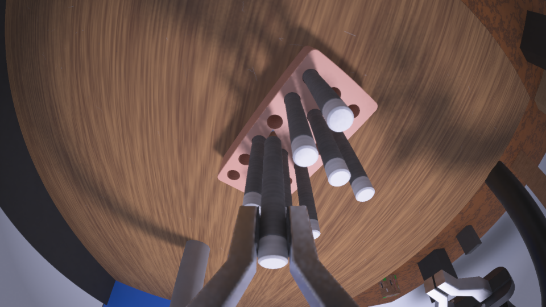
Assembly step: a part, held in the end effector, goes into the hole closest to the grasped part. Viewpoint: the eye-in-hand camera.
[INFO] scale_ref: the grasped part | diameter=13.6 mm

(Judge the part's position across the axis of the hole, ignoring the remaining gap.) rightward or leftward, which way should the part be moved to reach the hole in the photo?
rightward

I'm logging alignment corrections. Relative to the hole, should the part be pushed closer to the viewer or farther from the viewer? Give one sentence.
It should be pushed closer to the viewer.

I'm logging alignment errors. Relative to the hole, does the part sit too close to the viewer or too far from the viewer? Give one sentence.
It sits too far from the viewer.
